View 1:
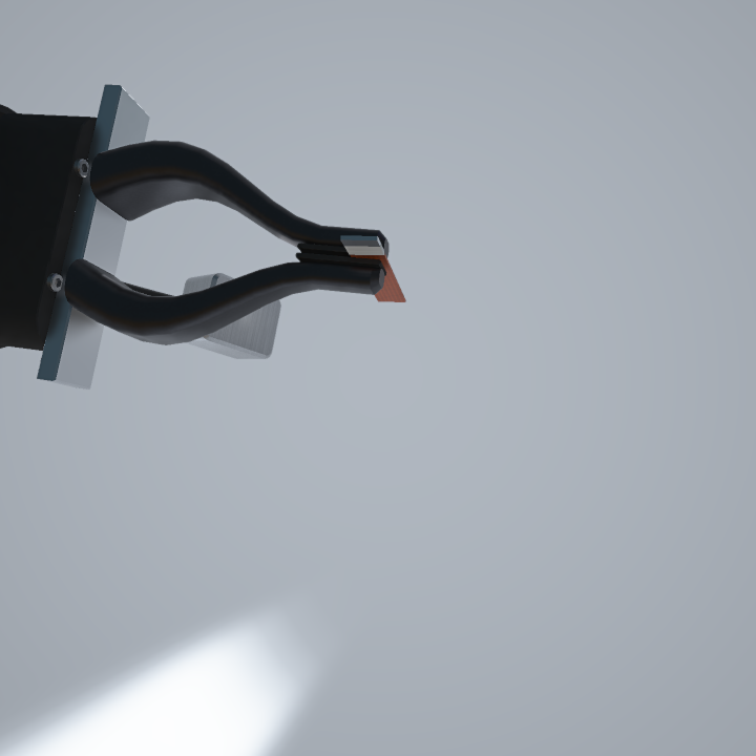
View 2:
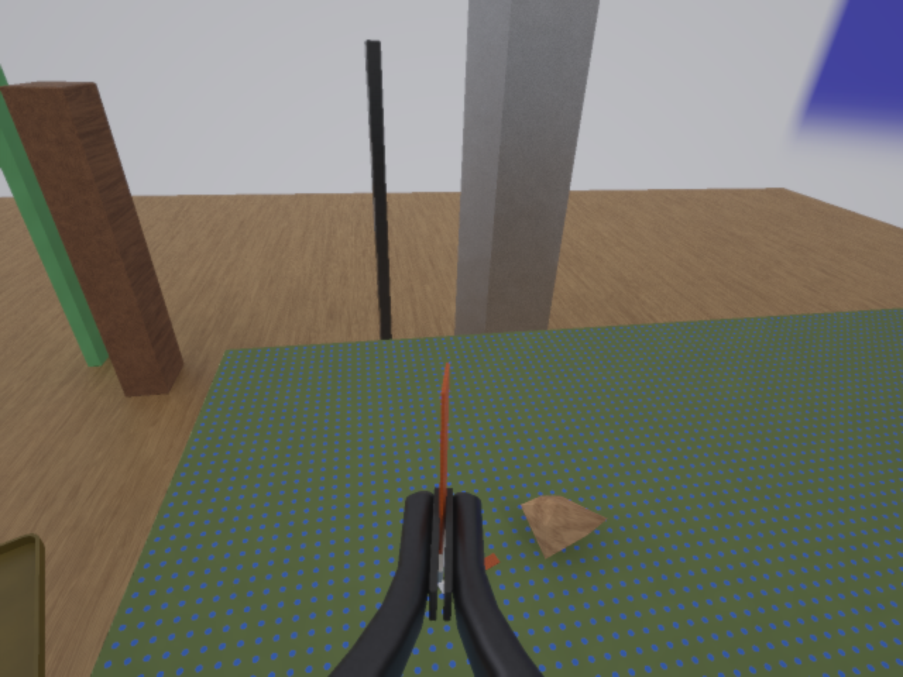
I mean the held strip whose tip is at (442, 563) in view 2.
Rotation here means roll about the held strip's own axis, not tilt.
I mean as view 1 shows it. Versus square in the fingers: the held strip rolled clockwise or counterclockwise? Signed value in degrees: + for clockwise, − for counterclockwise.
-4
